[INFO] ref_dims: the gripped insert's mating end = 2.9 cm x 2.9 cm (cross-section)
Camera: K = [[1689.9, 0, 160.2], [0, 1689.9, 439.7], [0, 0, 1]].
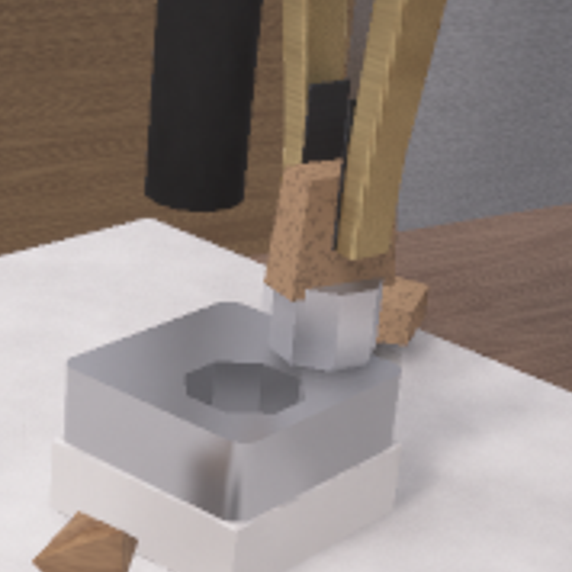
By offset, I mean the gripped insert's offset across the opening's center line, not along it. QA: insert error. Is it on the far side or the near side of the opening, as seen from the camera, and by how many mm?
Far side, 28 mm
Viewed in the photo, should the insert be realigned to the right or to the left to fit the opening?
Left
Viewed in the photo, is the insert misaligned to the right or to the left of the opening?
Right
